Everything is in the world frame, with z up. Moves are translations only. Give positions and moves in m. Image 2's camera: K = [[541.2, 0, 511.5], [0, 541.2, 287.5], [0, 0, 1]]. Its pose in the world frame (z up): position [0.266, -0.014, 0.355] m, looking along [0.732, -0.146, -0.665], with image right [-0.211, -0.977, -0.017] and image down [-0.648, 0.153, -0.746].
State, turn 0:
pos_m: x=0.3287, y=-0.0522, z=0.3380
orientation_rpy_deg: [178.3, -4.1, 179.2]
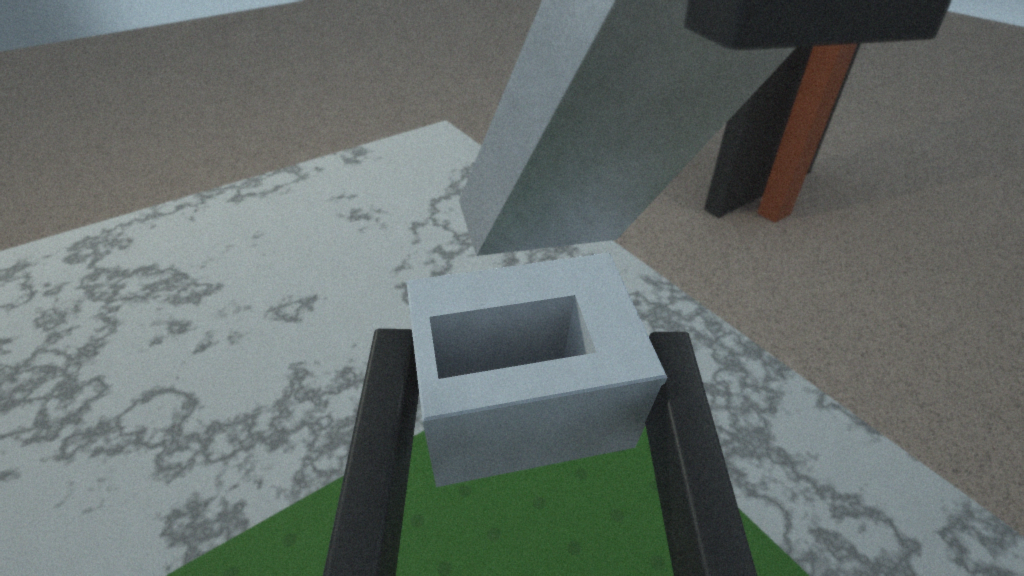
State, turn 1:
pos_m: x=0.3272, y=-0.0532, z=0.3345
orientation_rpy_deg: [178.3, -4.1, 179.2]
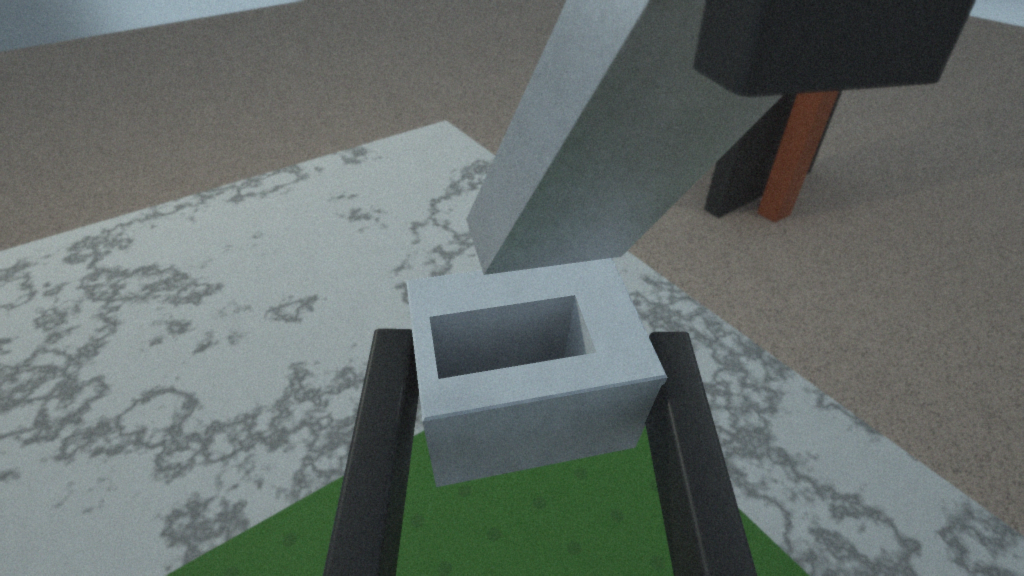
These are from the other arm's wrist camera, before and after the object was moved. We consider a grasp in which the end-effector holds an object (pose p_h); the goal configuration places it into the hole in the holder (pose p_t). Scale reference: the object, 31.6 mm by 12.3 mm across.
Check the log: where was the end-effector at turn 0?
x=0.3287, y=-0.0522, z=0.3380
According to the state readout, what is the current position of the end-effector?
x=0.3272, y=-0.0532, z=0.3345
